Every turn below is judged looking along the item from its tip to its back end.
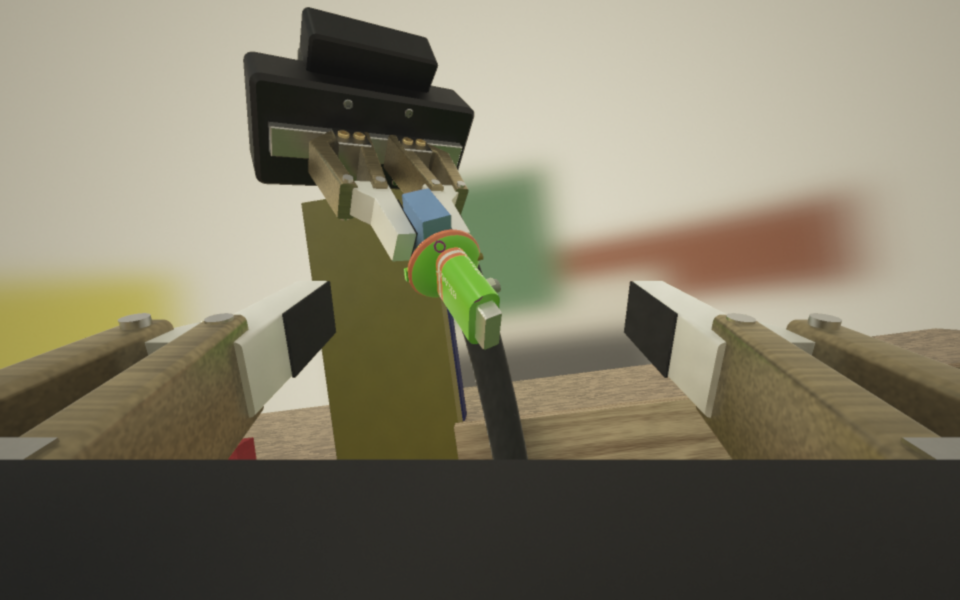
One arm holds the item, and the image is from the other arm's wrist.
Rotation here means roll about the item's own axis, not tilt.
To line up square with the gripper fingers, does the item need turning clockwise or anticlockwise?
clockwise

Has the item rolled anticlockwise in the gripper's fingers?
yes
